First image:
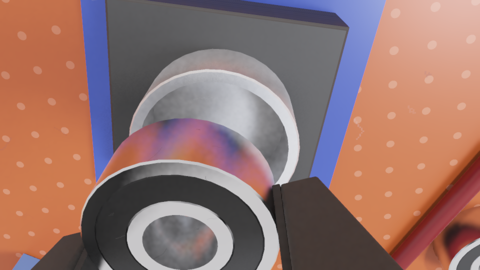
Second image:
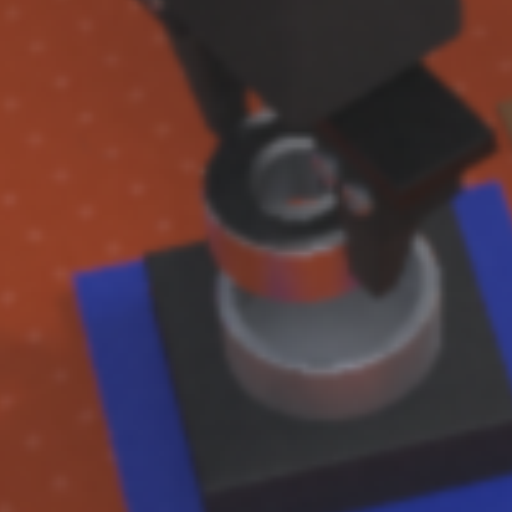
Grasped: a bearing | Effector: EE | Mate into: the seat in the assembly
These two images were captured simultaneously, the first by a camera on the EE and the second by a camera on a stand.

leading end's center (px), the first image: [191, 192]
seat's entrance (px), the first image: [214, 151]
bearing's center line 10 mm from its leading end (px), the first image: [183, 228]
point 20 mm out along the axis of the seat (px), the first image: [204, 211]
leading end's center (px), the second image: [305, 226]
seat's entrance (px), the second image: [327, 282]
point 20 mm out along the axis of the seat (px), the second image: [319, 209]
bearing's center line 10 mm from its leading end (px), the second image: [301, 189]
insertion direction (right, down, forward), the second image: [-0.05, 0.66, 0.75]
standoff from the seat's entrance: 0.0123 m
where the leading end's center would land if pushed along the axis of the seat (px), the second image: [310, 271]
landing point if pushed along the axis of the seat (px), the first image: [199, 158]

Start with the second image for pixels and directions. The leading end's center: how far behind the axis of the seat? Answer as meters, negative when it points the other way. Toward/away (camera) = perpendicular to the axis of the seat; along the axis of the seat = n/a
+0.0029

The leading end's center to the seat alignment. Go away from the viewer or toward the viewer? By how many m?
toward, 0.0029 m
